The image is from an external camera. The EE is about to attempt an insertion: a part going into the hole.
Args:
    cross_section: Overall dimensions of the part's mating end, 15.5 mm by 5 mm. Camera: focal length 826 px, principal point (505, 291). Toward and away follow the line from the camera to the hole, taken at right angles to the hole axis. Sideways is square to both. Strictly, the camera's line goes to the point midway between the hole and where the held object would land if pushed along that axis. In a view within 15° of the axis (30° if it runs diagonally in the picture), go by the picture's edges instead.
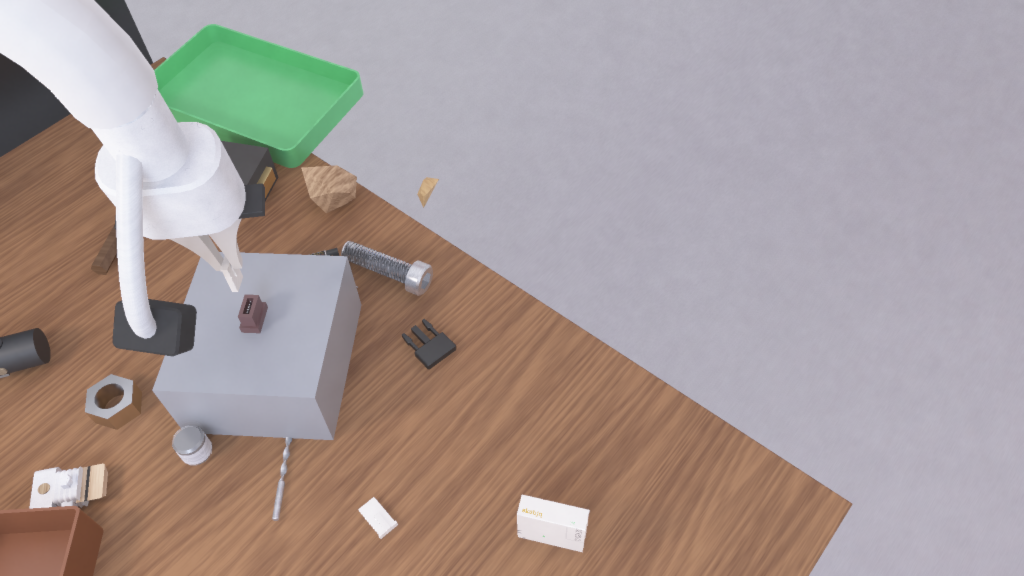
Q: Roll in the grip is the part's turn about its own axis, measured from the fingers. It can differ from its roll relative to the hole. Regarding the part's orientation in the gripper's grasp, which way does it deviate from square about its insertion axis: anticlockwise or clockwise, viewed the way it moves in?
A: Clockwise
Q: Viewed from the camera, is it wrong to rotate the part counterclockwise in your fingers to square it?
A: No
